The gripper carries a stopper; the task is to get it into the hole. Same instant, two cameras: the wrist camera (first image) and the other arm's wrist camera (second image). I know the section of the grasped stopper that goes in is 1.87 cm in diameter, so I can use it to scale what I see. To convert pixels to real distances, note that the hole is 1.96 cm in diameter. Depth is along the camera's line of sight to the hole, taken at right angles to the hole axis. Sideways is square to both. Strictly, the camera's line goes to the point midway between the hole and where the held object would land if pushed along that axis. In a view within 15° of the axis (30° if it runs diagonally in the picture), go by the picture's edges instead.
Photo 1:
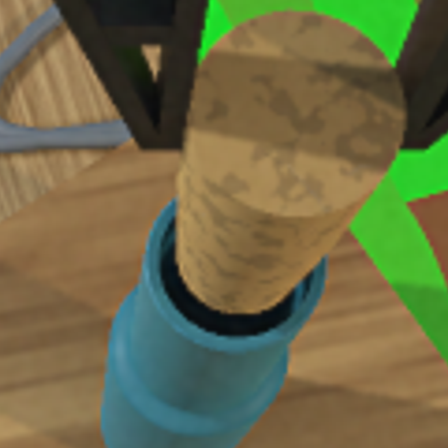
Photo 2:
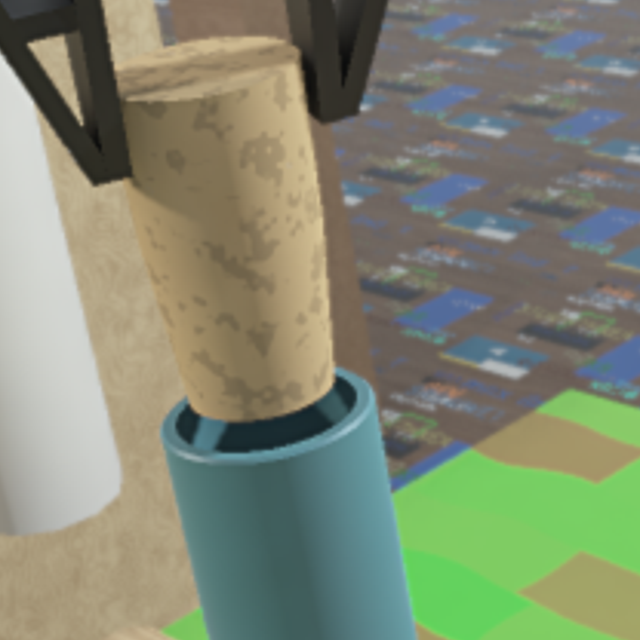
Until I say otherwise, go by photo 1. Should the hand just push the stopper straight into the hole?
Yes. It's lined up and straight, so guide it straight in.
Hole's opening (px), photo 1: (236, 262)
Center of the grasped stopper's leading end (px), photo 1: (240, 253)
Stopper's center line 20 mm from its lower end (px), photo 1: (268, 182)
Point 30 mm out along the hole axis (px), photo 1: (282, 153)
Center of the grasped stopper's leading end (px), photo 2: (261, 387)
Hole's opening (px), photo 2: (266, 409)
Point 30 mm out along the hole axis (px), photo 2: (211, 141)
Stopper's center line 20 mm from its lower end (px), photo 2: (227, 210)
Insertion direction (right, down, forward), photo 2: [0.13, 0.87, 0.48]
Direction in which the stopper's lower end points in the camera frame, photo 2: [0.12, 0.87, 0.48]
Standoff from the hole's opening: 2.7 mm
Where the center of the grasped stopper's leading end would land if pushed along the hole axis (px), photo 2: (266, 410)
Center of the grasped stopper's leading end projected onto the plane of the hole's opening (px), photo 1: (236, 261)
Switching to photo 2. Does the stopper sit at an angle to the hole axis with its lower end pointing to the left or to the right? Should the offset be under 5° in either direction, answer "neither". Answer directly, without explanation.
neither
